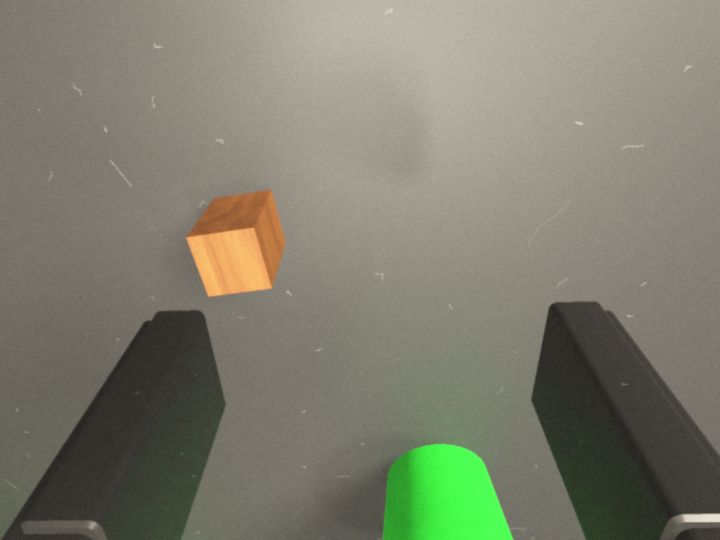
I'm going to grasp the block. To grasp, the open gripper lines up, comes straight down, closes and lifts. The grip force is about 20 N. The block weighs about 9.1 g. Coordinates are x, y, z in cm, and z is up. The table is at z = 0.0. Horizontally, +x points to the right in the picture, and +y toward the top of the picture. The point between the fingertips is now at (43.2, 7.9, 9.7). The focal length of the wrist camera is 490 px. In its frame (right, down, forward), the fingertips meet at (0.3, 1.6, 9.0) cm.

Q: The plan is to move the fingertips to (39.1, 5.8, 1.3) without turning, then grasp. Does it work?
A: Yes.
